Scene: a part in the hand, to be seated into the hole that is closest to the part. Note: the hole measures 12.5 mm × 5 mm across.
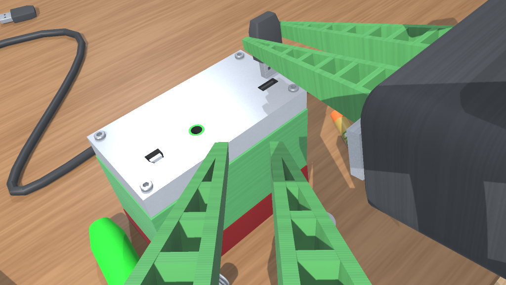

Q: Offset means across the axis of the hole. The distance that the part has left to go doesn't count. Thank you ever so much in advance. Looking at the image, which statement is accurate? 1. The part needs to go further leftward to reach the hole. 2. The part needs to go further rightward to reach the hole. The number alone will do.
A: 1
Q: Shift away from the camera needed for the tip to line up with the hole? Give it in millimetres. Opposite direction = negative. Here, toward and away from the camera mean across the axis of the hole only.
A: -4.2
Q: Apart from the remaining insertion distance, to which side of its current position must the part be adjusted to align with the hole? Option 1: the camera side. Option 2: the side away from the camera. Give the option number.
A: 1
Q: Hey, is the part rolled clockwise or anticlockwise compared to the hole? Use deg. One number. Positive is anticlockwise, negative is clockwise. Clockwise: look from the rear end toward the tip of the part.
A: 0.5
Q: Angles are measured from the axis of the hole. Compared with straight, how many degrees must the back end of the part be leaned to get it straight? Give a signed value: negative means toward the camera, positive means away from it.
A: -4.8°
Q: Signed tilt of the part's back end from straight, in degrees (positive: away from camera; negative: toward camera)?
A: +4.8°
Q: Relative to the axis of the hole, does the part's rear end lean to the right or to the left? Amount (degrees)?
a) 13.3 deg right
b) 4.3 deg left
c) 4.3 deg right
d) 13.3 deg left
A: b
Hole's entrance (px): (268, 84)
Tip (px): (271, 73)
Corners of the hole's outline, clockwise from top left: (257, 87), (272, 77), (278, 81), (263, 91)
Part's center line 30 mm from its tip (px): (264, 26)
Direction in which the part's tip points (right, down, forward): [0.15, 0.74, 0.65]
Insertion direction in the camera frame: [0.07, 0.69, 0.72]
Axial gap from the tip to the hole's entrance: 4.9 mm
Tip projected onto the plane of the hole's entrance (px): (271, 79)
